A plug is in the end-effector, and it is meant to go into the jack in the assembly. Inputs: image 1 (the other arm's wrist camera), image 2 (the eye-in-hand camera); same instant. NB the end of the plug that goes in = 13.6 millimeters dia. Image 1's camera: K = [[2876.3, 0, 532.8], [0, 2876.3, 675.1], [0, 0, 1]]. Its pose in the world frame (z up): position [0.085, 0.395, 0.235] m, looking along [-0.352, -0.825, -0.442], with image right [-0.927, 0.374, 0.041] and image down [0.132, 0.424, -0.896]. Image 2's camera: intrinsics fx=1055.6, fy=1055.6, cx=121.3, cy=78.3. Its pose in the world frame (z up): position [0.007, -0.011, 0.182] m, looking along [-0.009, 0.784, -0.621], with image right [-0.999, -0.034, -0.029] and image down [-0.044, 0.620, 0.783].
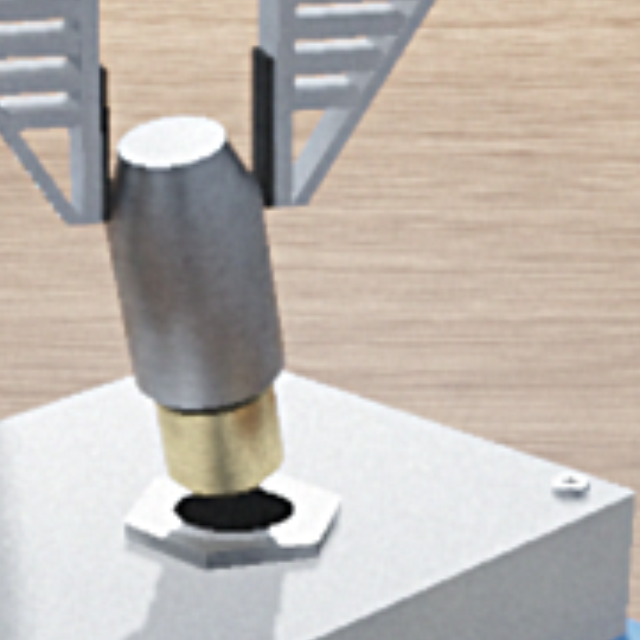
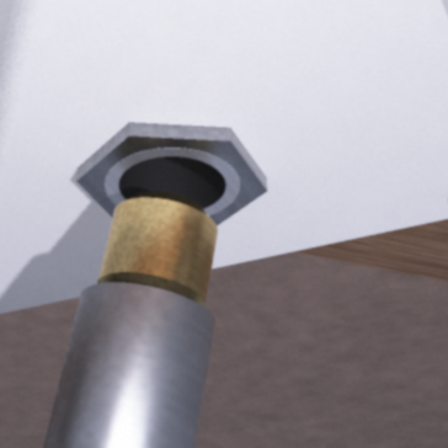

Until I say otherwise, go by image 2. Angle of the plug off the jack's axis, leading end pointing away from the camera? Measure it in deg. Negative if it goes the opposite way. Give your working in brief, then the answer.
If it were straight, the plug would be seen about 59° from end-on
It's seen about 65° from end-on
Its back end leans 65 - 59 = 6° further from the camera, so its leading end points nearer to the camera
Answer: -6

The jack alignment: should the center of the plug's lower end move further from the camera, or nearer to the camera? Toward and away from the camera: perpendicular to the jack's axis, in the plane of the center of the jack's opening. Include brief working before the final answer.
Image 2: leading end at (168, 208), jack at (172, 186)
Image 1: leading end at (228, 476), jack at (234, 509)
Let g be the gap along the axis, d the offset away from image 2's camera, and s the offset to the right in image 2
s ≈ -0.5 mm
In image 2 it looks 2.8 mm out along the axis: 0.84 g + 0.54 d = 2.8
In image 1 it looks 3.7 mm out along the axis: 0.92 g - 0.37 d + 0.14 s = 3.7
Solving: g = 3.8 mm, d = -0.7 mm
Answer: Further

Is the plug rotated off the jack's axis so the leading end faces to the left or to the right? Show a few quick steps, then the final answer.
Leading end at (168, 208)
20 mm back along its center line: (137, 358)
If it were straight, that would be at (168, 355)
The difference has a component of 31.3 px to the left
At about 8.46 px/mm, that's 31.3 / 8.46 = 3.7 mm
Its back end leans asin(3.7 / 20) = 11° that way, so its leading end points to the right
Answer: Right
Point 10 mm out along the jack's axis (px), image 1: (233, 426)
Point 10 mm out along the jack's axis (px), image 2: (172, 253)
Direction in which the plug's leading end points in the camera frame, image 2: [0.21, -0.83, 0.52]
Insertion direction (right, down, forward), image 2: [0.03, -0.78, 0.62]
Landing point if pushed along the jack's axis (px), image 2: (168, 183)
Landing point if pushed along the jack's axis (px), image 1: (228, 507)

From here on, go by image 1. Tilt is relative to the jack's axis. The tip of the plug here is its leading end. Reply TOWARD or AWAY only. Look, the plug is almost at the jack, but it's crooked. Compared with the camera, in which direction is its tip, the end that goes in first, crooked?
AWAY

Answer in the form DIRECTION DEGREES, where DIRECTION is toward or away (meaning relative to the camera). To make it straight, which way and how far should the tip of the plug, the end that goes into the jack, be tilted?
toward 10

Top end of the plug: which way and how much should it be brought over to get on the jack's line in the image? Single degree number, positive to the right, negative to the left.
8°

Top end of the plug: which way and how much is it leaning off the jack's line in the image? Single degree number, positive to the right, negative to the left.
-8°
